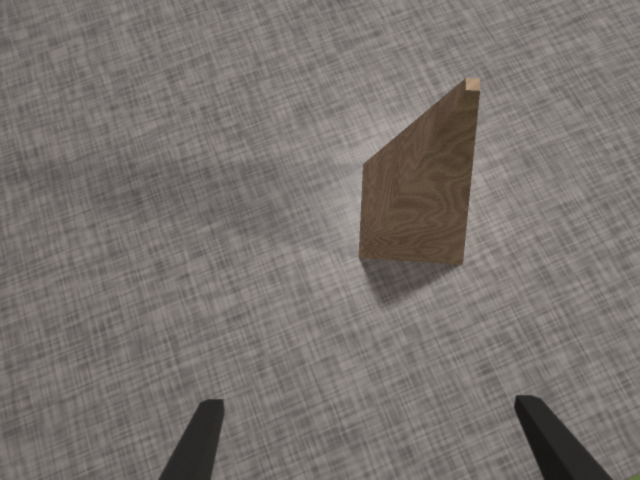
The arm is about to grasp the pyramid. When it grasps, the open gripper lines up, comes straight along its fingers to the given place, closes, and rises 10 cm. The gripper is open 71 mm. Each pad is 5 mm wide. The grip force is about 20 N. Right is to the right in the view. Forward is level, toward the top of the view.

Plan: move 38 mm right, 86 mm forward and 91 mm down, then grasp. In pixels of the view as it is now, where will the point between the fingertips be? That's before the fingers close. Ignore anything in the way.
(427, 206)

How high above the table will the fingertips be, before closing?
50 mm

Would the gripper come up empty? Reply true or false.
false

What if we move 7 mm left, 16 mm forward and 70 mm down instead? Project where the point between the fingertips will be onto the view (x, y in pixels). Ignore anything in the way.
(335, 354)

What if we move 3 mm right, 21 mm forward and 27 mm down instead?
(370, 328)
